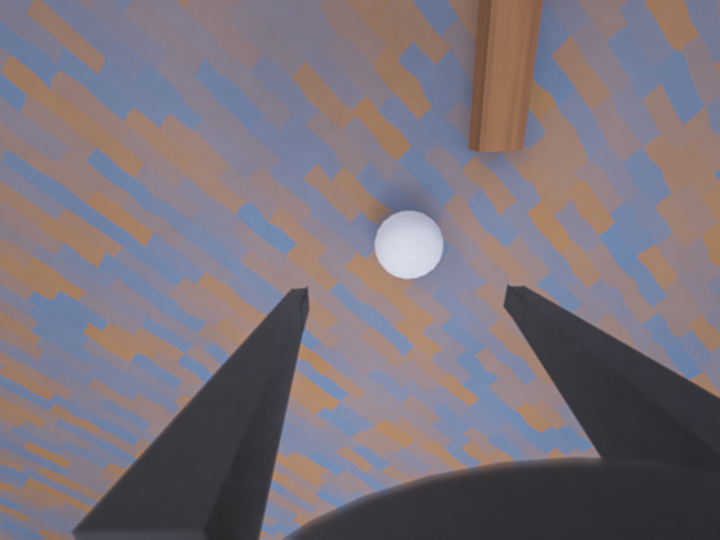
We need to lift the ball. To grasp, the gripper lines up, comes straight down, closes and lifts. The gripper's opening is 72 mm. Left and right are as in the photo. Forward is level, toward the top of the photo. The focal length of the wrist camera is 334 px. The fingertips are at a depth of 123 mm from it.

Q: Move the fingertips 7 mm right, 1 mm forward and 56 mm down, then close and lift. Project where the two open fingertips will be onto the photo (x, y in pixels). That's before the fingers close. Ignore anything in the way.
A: [336, 244] and [474, 242]

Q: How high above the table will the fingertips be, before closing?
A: 15 mm

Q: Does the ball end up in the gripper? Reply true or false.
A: true
